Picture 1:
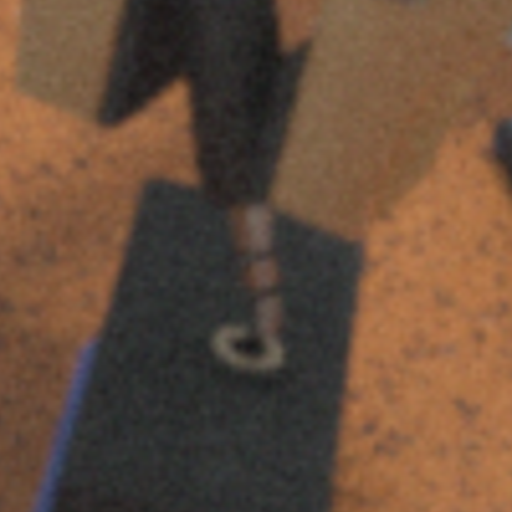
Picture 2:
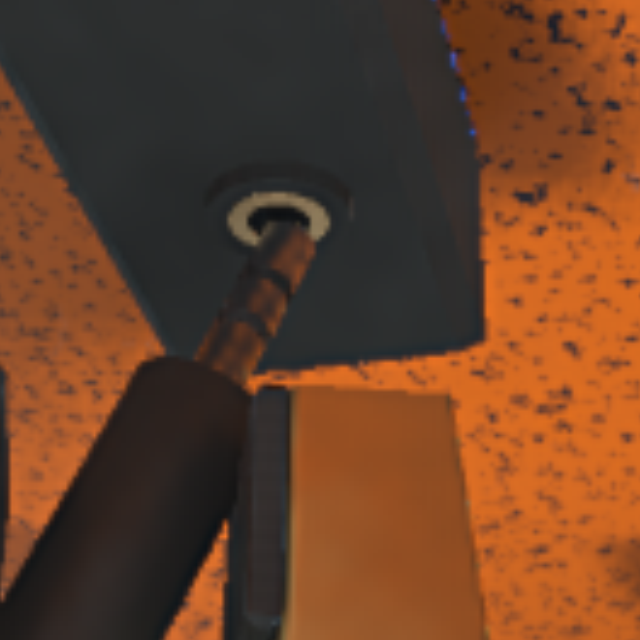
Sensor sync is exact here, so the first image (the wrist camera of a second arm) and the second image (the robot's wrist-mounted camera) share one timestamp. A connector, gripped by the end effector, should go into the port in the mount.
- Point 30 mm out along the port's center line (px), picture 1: (325, 63)
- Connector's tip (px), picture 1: (264, 334)
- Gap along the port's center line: 1.5 mm
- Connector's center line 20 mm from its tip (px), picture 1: (241, 128)
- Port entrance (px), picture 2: (278, 221)
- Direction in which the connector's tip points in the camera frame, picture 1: [0.13, 0.93, 0.34]
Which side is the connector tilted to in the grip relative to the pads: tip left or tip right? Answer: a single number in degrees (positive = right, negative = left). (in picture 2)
22
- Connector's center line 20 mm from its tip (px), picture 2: (158, 484)
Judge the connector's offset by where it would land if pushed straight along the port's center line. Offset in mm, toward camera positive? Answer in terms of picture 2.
0.8 mm
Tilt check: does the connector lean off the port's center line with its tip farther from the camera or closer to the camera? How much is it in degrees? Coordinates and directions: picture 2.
4° farther
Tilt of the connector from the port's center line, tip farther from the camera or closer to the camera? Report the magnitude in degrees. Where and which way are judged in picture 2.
4° farther
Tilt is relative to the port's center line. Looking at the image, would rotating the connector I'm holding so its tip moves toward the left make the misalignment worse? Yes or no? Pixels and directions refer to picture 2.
No
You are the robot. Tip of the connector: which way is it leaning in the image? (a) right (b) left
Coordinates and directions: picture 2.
a
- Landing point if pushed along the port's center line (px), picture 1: (261, 347)
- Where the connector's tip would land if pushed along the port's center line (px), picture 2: (293, 214)
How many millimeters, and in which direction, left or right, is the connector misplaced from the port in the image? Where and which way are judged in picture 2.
1.0 mm, right
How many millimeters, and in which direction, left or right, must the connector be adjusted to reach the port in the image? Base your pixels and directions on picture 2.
1.0 mm, left
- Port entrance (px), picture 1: (248, 347)
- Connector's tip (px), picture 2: (293, 233)
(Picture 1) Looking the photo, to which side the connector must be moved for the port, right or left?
Left
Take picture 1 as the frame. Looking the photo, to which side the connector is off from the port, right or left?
Right
